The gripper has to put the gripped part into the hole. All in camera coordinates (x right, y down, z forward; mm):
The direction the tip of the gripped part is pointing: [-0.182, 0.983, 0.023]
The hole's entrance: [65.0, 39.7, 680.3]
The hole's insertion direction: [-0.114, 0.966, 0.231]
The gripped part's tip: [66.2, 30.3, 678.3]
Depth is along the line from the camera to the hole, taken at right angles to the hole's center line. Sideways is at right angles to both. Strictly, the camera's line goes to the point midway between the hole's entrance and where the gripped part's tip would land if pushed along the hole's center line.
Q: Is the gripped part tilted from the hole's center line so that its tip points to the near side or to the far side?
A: Near side
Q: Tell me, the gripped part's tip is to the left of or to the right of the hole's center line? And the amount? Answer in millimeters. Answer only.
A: 0.1 mm right
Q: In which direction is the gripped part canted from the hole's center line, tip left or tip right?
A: Left
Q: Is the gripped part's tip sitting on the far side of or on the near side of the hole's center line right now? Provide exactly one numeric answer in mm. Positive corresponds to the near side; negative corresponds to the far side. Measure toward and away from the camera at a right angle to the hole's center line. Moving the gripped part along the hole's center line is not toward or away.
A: -0.3
